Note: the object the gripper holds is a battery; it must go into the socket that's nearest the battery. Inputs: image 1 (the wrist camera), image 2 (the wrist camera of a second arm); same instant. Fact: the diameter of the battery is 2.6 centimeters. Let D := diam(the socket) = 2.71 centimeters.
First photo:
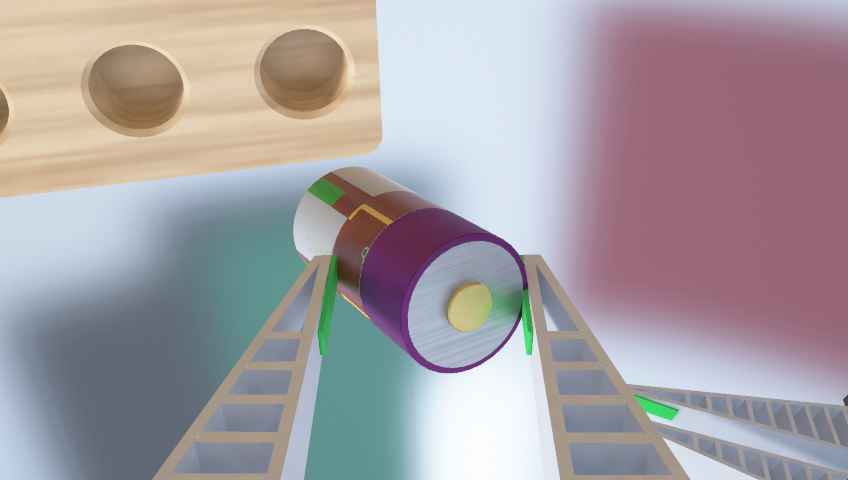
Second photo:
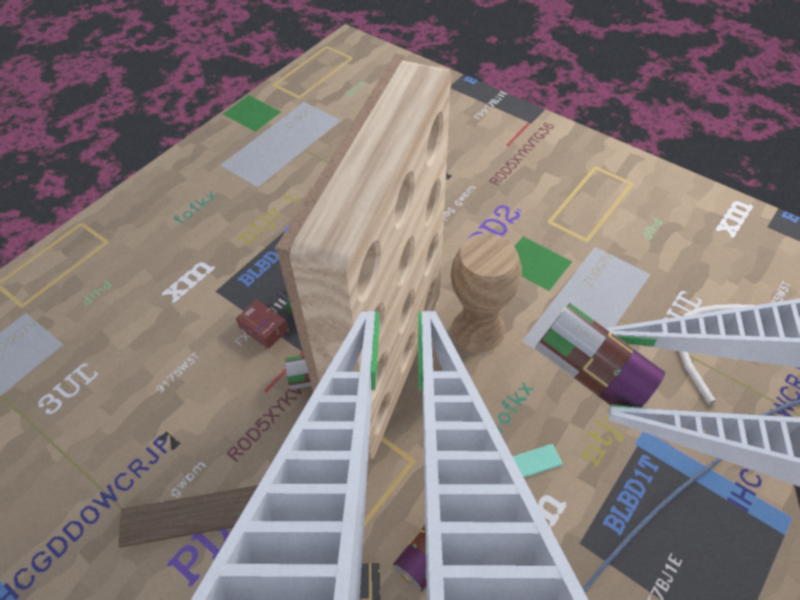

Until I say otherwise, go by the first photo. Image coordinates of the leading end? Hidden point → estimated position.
(348, 223)
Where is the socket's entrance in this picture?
(305, 73)
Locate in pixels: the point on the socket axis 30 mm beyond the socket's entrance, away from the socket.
(315, 115)
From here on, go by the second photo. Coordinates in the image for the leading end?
(551, 325)
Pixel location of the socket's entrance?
(369, 271)
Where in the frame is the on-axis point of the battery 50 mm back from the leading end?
(646, 395)
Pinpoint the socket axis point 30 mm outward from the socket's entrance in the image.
(429, 287)
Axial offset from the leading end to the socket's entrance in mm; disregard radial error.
88 mm
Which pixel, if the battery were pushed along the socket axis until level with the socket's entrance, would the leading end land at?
(368, 274)
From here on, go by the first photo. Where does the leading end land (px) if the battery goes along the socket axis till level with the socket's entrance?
(308, 69)
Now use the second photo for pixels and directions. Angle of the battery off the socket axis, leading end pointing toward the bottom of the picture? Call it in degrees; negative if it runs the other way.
-21
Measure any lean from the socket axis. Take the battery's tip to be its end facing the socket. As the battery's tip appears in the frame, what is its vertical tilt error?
Tip tilted up
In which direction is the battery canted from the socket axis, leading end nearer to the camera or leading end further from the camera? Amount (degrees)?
0°
